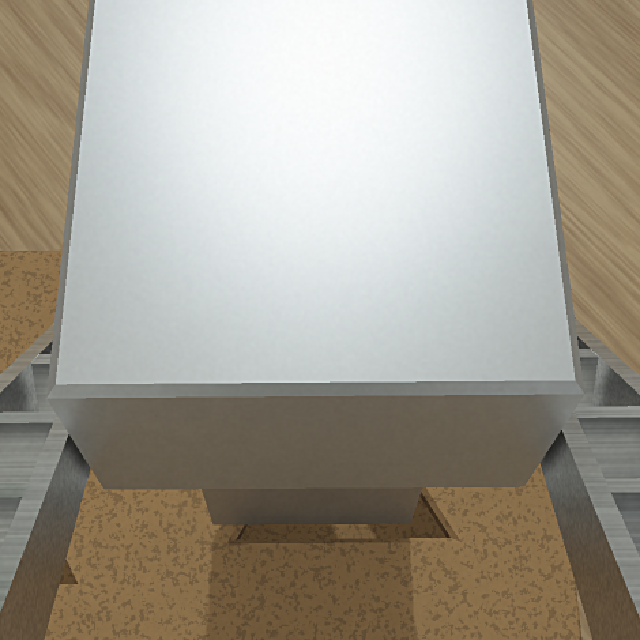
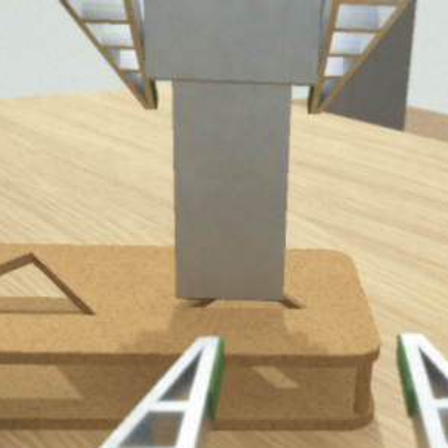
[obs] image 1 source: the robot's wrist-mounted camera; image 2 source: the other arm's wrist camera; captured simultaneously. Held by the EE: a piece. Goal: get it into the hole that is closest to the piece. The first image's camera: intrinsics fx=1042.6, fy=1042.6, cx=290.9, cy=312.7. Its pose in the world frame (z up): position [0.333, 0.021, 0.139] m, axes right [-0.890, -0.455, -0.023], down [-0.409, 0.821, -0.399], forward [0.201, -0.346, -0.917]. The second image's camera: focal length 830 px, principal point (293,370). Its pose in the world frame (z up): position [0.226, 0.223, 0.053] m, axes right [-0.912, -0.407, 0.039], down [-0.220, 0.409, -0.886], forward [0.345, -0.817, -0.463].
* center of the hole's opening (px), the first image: (342,476)
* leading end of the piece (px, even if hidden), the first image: (311,470)
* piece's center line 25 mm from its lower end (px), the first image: (311,428)
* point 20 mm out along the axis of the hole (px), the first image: (344,448)
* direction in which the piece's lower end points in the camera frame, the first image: [0.02, 0.43, 0.90]
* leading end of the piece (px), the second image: (230,290)
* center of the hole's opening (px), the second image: (246,294)
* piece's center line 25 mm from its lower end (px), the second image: (230,223)
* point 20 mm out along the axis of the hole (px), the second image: (247,241)
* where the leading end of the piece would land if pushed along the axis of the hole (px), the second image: (230,292)
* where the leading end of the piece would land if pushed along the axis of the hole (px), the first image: (311,471)
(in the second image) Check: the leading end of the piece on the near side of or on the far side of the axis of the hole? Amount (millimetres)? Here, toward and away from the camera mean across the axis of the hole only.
1 mm to the far side
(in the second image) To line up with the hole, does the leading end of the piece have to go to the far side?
no
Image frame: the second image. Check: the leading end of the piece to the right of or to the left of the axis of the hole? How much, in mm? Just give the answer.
6 mm left
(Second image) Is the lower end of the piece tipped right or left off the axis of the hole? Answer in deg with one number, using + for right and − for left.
0
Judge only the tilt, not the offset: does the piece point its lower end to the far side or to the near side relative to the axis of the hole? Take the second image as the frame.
near side
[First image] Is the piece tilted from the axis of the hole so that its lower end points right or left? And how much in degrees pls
0 degrees
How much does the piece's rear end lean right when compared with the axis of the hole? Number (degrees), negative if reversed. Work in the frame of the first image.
0
